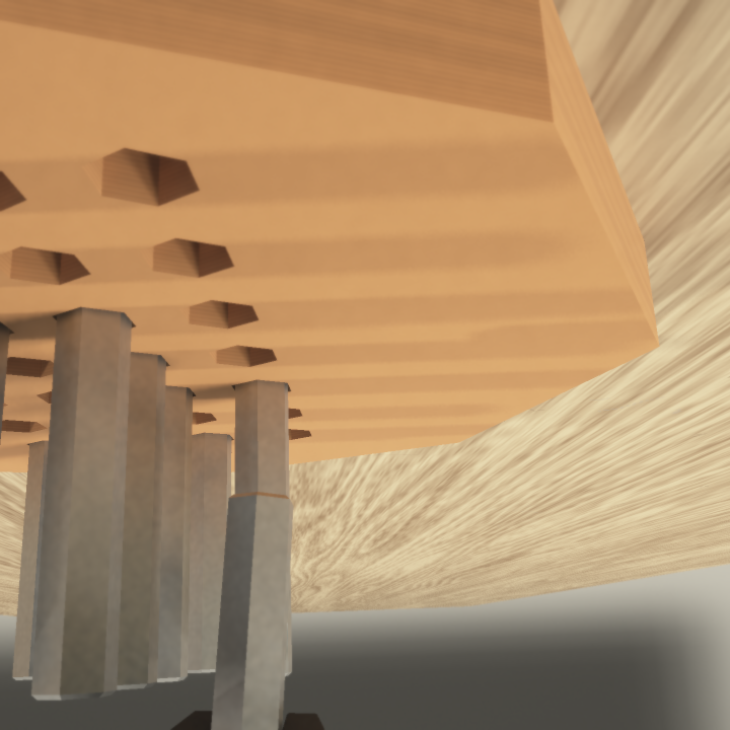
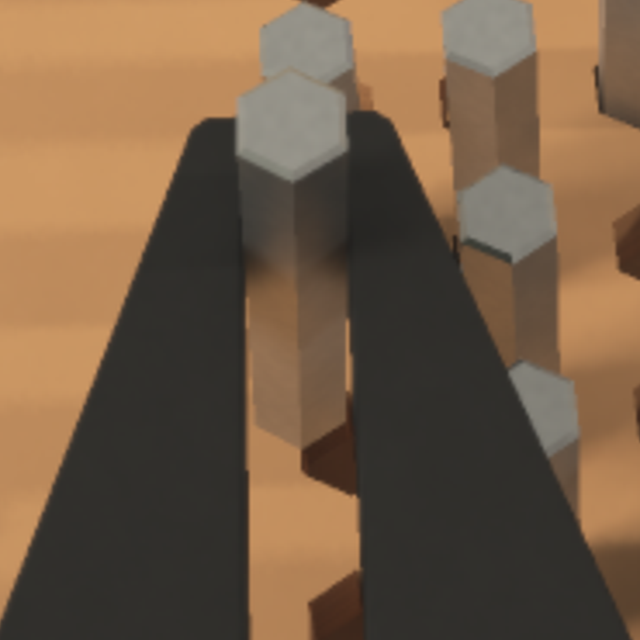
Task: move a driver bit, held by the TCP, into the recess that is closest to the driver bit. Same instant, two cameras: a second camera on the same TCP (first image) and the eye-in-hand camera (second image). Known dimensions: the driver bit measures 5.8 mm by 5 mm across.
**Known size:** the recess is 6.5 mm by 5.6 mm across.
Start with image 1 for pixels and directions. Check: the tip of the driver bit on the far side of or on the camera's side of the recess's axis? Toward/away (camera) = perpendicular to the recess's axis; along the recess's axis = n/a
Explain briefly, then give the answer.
Image 1: tip at (261, 497), recess at (243, 356)
Image 2: tip at (299, 400), recess at (348, 442)
Let g be the gap along the axis, d the offset away from image 1's camera, and s the offset to the right in image 1
s ≈ 1.5 mm
In image 1 it looks 11.7 mm out along the axis: 0.95 g + 0.31 d = 11.7
In image 2 it looks 2.6 mm out along the axis: 0.39 g + 0.89 d + 0.23 s = 2.6
Solving: g = 13.4 mm, d = -3.3 mm
Final answer: Camera's side
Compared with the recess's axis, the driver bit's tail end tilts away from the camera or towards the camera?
Towards
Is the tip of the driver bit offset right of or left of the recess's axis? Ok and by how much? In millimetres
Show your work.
Tip at (261, 497), recess at (243, 356)
Gap along the axis ≈ 13.3 mm
Pushed straight in, it lands at (261, 345)
Its miss has a component of 17.4 px right
Scale that way ≈ 11.37 px/mm
Offset = 17.4 / 11.37 = 1.5 mm
Final answer: Right, 1.5 mm
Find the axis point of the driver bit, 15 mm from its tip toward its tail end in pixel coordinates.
(249, 691)
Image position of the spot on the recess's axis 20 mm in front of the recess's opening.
(243, 584)
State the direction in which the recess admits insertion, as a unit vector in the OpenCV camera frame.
[-0.04, -0.95, 0.29]
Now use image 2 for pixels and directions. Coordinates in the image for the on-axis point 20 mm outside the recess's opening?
(325, 293)
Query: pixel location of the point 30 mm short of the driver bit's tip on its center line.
(292, 164)
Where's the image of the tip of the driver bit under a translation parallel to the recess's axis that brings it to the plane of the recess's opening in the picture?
(316, 493)
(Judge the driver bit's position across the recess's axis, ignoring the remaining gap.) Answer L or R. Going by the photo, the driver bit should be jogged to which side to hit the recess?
R
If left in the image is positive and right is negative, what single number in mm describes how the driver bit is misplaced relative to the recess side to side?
+2.3 mm
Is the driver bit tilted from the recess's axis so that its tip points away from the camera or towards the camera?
Away
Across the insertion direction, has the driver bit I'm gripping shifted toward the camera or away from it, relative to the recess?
It has shifted toward the camera.
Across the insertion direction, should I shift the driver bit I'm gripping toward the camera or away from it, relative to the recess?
I should shift it away from the camera.
